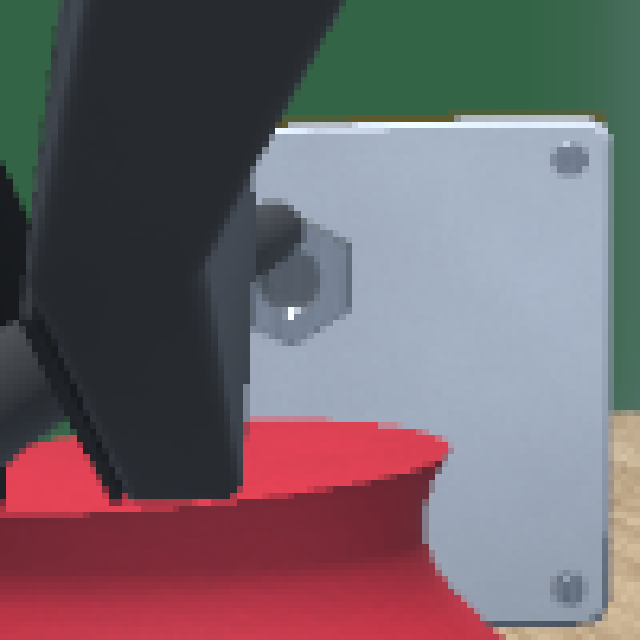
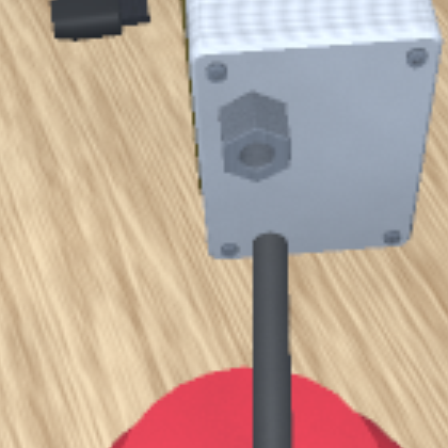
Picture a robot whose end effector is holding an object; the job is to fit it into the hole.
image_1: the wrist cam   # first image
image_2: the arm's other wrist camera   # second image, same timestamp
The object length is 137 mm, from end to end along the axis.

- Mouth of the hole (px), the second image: (257, 157)
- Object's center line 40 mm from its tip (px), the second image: (272, 428)
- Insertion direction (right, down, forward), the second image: [-0.08, -0.83, 0.55]
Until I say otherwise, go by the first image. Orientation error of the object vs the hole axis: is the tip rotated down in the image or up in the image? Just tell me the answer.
Up
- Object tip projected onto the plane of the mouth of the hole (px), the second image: (256, 130)
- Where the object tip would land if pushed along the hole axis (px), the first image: (288, 220)
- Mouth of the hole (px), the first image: (289, 282)
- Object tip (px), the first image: (273, 231)
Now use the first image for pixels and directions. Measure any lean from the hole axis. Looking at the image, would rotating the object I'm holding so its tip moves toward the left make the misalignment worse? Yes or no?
No
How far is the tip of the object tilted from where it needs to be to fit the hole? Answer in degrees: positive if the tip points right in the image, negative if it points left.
+4°
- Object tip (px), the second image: (269, 243)
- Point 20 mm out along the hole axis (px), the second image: (265, 227)
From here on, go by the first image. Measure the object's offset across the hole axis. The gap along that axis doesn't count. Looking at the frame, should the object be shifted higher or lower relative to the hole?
Lower
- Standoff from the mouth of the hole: 30.9 mm
